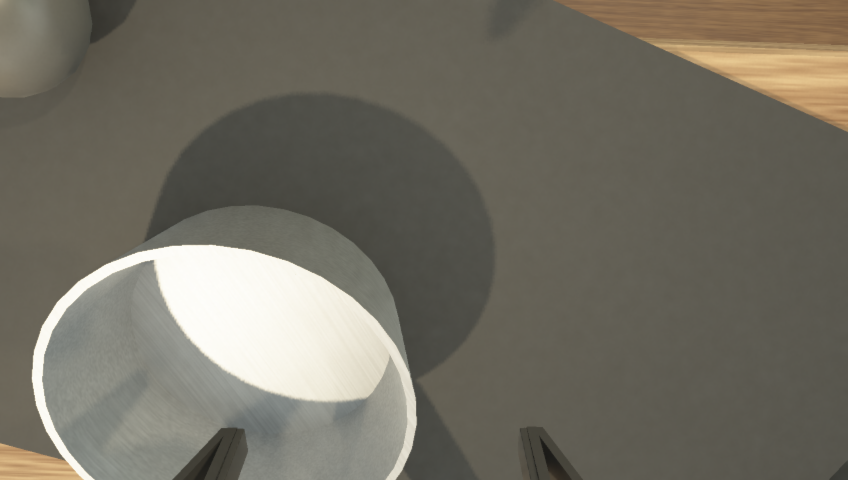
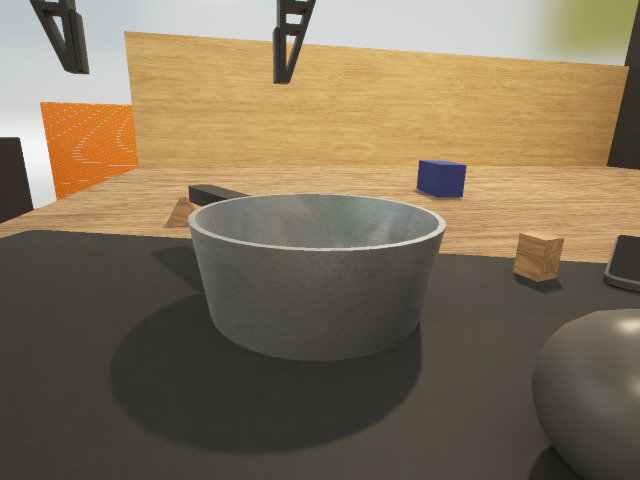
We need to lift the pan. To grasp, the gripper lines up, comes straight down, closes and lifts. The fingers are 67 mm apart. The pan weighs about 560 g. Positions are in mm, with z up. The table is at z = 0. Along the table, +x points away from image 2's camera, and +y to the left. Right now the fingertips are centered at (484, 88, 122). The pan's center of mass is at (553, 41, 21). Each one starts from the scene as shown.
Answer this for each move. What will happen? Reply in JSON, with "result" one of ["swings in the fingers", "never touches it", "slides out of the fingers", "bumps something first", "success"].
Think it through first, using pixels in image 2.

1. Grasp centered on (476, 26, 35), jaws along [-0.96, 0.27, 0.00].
Open fingertips: (320, 342) and (356, 274)
Their height above the table: 35 mm
Way in: clear.
The fingers overlap it by 23 mm from their tips.
Width at the pads: 9 mm
Once gripped, the pads press on it about 25° from head-on.
Weight: about 560 g
Center of mass: (310, 268), 74 mm horizontally from the middle of where it's gripped
That's more twist than the pads can resist.
Answer: {"result": "swings in the fingers"}

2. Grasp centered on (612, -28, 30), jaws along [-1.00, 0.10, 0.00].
Open fingertips: (406, 244) and (397, 221)
Their height above the table: 30 mm
Way in: a finger hits the pan at (415, 206).
Answer: {"result": "bumps something first"}
